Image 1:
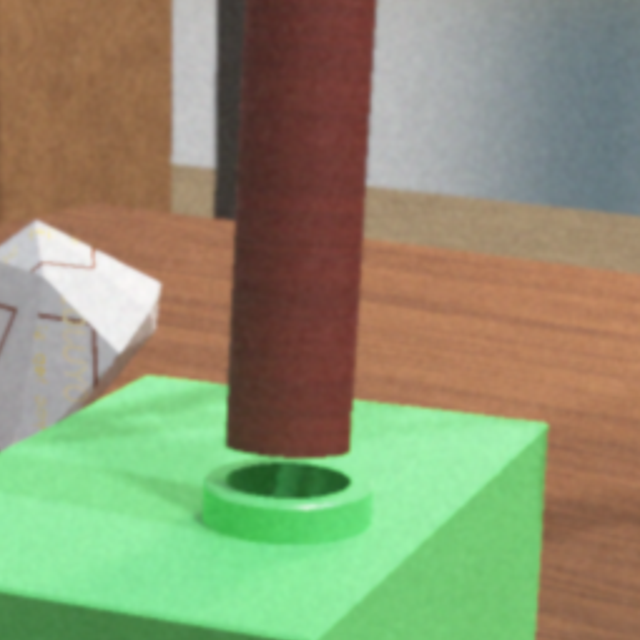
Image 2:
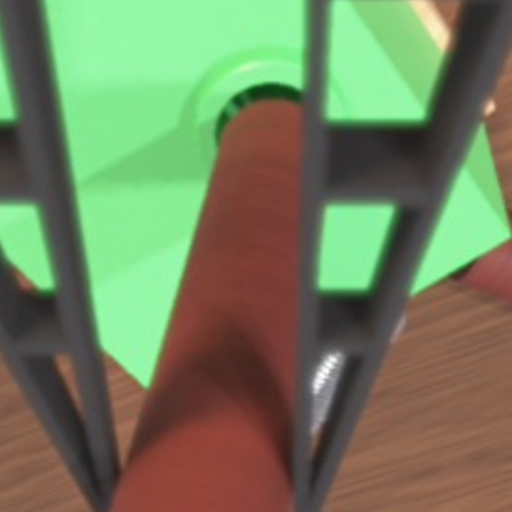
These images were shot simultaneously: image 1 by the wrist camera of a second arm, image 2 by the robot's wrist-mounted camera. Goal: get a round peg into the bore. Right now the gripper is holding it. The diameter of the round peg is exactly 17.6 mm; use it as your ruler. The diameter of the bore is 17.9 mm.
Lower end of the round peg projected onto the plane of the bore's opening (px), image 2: (275,140)
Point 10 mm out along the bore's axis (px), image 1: (289,411)
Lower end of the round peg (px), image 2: (275,156)
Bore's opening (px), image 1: (288,480)
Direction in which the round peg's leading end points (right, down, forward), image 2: [0.09, -0.66, 0.75]
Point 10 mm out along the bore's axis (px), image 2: (271,169)
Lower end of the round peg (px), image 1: (287,448)
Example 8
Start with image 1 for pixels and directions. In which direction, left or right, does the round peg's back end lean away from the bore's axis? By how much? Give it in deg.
2 degrees right
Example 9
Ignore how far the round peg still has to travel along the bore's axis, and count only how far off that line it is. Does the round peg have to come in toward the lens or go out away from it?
out
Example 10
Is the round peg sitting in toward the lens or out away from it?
in
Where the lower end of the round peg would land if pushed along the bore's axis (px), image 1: (286,482)
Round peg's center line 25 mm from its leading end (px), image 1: (296,267)
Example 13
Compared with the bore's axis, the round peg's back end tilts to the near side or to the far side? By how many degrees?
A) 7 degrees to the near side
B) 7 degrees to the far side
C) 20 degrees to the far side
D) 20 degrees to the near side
B
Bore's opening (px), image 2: (271,136)
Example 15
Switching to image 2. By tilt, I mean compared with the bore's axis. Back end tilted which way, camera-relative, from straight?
Toward the camera.
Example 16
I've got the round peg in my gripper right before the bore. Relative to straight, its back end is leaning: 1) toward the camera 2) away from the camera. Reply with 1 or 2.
1
